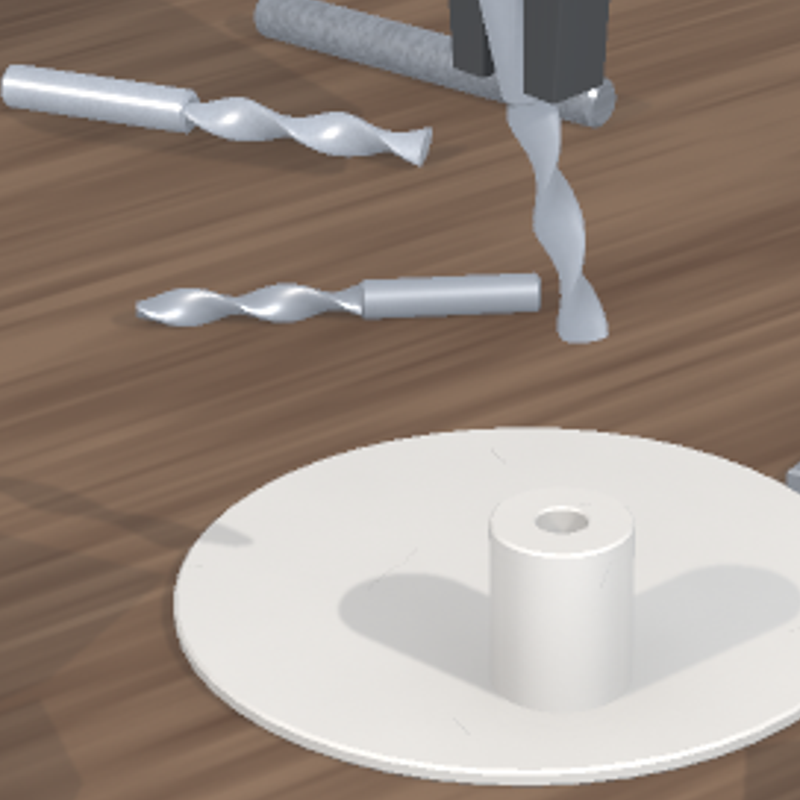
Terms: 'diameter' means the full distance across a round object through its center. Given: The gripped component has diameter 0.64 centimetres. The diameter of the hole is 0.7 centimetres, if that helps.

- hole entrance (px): (561, 519)
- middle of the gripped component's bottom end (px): (584, 336)
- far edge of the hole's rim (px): (562, 507)
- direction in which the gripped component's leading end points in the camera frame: [0.19, 0.74, 0.64]
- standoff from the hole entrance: 0.030 m
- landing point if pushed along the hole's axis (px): (582, 539)
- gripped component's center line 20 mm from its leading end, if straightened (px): (585, 193)
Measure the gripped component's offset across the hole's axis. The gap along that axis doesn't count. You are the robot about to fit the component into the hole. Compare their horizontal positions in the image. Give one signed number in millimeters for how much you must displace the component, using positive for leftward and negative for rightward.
+3 mm
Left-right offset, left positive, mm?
-3 mm
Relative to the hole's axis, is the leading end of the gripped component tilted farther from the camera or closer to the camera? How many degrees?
9° farther
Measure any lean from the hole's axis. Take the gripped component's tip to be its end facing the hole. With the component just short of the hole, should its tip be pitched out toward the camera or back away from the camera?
Out toward the camera
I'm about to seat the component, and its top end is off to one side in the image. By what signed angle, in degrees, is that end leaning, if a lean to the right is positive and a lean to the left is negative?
-11°
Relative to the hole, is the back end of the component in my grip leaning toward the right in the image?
No
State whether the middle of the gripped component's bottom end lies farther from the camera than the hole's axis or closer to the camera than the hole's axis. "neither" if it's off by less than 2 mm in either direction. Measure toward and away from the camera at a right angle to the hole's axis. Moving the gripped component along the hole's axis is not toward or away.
closer
